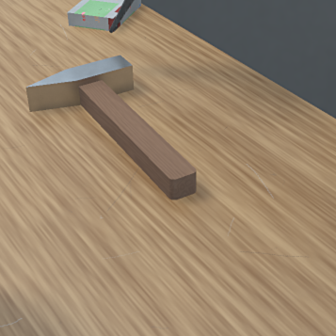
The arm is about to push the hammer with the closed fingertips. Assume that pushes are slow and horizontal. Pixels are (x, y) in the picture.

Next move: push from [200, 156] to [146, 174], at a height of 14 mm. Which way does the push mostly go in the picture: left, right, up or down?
left

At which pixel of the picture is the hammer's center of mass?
[92, 87]

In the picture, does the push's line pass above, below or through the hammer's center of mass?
Below it

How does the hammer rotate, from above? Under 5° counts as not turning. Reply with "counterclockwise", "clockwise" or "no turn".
clockwise
